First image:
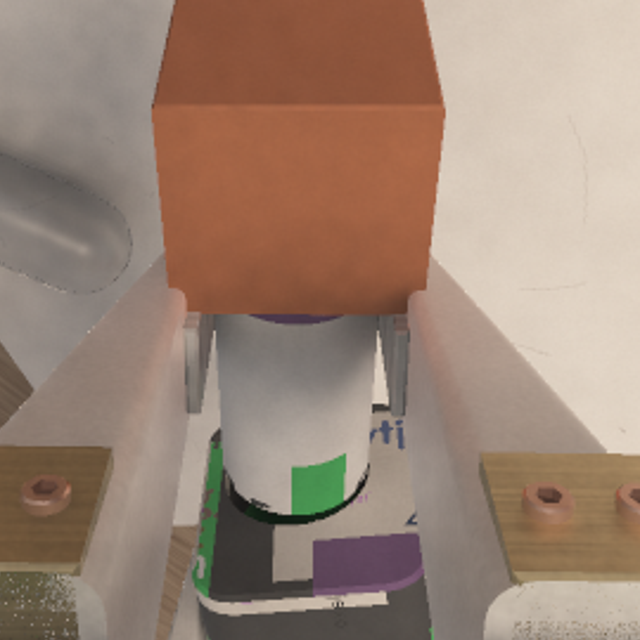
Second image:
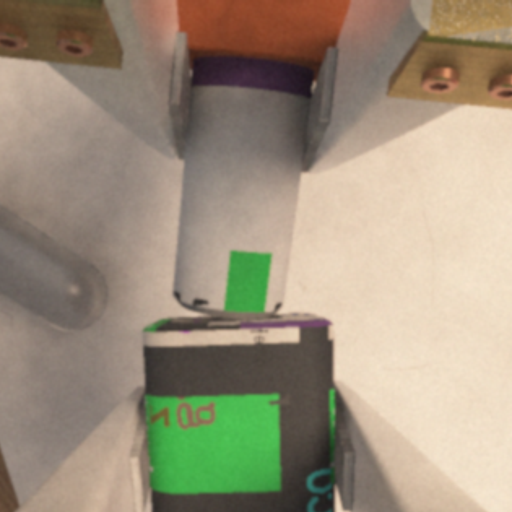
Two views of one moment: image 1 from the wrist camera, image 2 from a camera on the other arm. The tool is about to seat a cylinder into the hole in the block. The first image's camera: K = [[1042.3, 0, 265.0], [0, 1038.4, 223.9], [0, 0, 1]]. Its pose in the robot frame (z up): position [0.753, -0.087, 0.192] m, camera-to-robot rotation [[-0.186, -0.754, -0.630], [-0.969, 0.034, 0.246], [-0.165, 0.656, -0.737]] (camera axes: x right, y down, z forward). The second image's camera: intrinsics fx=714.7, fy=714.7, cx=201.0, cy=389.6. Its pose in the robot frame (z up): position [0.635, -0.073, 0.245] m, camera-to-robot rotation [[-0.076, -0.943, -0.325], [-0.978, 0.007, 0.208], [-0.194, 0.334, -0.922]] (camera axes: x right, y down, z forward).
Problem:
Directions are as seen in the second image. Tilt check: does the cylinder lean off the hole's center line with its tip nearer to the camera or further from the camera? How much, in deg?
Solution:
9 degrees further
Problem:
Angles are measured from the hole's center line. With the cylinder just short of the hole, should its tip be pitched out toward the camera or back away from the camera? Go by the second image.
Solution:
Out toward the camera
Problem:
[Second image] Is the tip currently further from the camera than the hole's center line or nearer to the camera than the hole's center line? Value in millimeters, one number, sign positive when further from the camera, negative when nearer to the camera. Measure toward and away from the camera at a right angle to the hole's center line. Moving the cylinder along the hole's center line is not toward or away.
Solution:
0.0
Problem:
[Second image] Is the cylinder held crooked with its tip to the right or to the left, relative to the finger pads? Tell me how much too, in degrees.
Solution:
0 degrees
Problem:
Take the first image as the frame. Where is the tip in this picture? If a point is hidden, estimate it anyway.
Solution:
(295, 461)
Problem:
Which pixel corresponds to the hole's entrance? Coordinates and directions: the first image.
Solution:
(296, 471)
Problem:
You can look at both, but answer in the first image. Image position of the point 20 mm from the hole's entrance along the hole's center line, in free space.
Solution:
(281, 387)
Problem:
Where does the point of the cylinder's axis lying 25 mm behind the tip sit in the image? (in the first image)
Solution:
(296, 368)
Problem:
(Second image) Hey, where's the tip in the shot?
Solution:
(226, 308)
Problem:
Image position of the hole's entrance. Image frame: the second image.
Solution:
(226, 318)
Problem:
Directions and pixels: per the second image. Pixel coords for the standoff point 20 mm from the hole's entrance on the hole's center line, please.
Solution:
(224, 234)
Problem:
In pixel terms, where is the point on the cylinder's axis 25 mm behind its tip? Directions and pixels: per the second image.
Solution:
(238, 202)
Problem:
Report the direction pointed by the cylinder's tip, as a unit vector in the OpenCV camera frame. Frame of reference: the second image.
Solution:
[-0.10, 0.95, 0.30]
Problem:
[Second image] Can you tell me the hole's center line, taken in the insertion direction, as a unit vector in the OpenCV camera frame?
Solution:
[0.04, 0.99, 0.15]
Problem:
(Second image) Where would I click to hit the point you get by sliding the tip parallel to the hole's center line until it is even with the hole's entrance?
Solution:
(227, 318)
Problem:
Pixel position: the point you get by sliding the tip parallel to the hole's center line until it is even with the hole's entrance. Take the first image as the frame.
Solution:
(297, 471)
